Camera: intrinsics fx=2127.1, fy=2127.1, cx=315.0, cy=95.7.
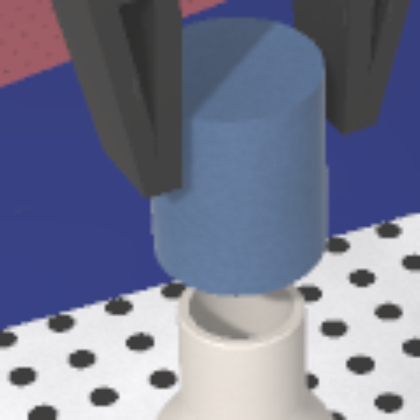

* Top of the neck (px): (241, 305)
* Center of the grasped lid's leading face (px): (240, 241)
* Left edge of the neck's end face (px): (176, 306)
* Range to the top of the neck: 21.7 cm
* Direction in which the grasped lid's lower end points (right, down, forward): [0.02, 0.81, 0.58]
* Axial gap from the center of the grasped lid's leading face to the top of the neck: 8.2 mm
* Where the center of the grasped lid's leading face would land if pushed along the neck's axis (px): (242, 306)
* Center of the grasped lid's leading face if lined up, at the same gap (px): (239, 240)
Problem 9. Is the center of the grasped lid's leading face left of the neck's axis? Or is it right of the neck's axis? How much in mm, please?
0.1 mm right
